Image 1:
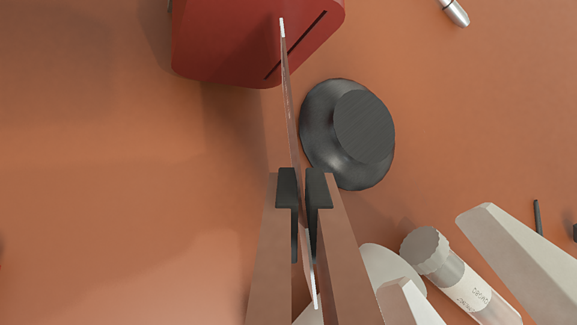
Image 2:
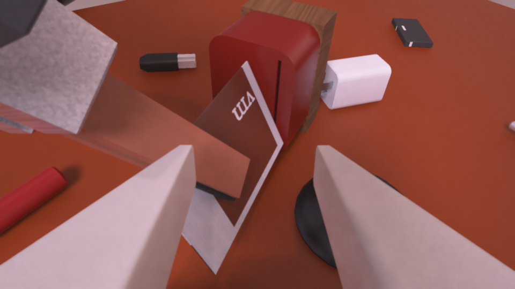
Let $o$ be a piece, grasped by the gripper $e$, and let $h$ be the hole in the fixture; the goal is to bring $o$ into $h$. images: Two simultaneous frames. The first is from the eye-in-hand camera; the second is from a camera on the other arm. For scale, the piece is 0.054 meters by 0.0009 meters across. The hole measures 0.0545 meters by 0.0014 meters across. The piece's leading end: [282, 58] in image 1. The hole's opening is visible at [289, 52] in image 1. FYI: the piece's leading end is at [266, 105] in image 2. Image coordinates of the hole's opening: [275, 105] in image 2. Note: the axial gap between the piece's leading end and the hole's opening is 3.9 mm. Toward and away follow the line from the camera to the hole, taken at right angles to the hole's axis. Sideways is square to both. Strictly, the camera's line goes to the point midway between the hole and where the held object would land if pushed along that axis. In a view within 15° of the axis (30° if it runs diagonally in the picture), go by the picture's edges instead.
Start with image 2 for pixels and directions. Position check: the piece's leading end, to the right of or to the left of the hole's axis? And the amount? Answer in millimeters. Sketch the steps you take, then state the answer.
Tip at [266, 105], hole at [275, 105]
Gap along the axis ≈ 3.9 mm
Pushed straight in, it lands at [269, 101]
Its miss has a component of 7.3 px left
Scale that way ≈ 1.81 px/mm
Offset = 7.3 / 1.81 = 4.0 mm
So: 4.0 mm left

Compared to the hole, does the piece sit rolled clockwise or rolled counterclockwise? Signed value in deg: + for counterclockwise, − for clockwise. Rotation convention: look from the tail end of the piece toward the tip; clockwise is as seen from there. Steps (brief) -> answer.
Across its tip, its midline runs from [247, 63] to [282, 141]
Matched to the hole, that would run from [268, 63] to [264, 139]
So it's rolled about 26° counterclockwise
So: 26

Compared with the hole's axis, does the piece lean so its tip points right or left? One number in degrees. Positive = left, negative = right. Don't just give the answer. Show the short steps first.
Tip at [266, 105]
50 mm back along its center line: [225, 168]
If it were straight, that would be at [216, 164]
The difference has a component of 9.1 px right
At about 2.24 px/mm, that's 9.1 / 2.24 = 4.1 mm
Its tail end leans asin(4.1 / 50) = 5° that way, so its tip points left
So: 5
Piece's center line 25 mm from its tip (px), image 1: [289, 120]
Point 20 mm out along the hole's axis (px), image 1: [291, 99]
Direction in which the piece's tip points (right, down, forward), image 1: [-0.12, -0.98, 0.13]
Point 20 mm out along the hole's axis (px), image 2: [259, 126]
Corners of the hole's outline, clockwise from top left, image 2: [278, 62], [280, 63], [273, 140], [271, 139]
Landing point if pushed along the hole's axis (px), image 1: [281, 48]

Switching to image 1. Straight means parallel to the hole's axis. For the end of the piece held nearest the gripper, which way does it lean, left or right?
right

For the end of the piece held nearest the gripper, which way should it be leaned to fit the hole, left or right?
left
